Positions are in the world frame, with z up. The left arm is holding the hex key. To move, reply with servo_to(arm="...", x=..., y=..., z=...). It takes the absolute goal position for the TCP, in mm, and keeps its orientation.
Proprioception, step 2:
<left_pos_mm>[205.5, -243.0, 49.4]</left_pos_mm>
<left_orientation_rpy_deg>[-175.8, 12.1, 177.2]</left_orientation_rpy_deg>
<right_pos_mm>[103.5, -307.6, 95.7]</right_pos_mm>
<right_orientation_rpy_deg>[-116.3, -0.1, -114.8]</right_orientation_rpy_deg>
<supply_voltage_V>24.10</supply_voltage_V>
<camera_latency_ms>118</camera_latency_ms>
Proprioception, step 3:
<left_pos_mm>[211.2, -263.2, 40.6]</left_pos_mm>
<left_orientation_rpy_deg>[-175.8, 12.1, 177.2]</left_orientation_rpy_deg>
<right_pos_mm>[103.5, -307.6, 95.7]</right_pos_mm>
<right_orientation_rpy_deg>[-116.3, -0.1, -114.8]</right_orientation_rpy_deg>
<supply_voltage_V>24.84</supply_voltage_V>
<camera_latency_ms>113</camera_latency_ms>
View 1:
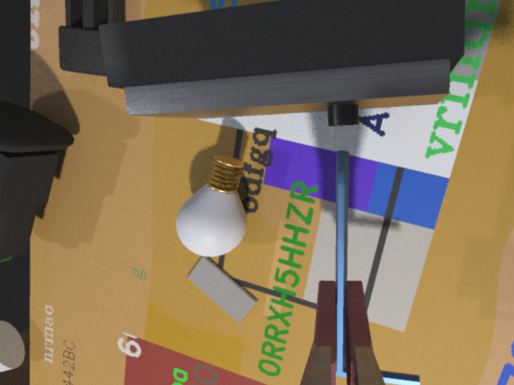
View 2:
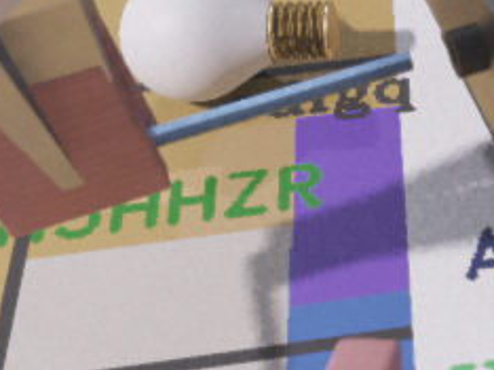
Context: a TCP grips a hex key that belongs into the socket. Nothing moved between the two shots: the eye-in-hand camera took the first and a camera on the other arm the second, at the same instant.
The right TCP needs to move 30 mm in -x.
servo_to(arm="right", x=73.5, y=-307.6, z=95.7)
